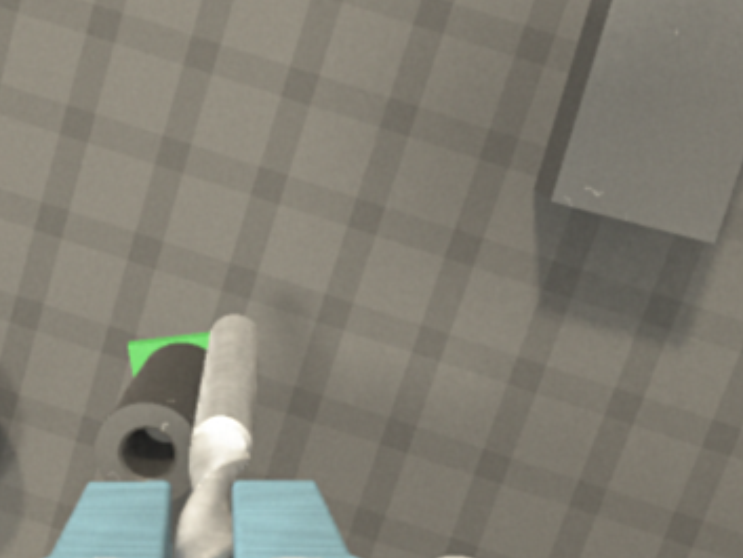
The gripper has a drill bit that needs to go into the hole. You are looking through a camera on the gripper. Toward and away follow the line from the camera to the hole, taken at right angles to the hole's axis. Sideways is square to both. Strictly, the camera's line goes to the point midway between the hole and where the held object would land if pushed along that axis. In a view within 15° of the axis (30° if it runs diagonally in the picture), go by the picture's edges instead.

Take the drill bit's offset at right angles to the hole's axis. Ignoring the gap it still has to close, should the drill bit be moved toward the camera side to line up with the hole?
No

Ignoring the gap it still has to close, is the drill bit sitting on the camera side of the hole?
Yes

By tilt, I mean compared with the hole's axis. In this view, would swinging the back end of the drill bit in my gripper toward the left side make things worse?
No

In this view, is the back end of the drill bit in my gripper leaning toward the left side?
No

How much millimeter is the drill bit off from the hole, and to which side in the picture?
4 mm to the right

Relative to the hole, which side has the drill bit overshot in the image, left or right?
Right

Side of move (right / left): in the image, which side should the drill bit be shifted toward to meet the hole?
Left

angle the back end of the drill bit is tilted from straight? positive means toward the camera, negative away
-7°

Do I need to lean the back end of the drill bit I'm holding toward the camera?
Yes.
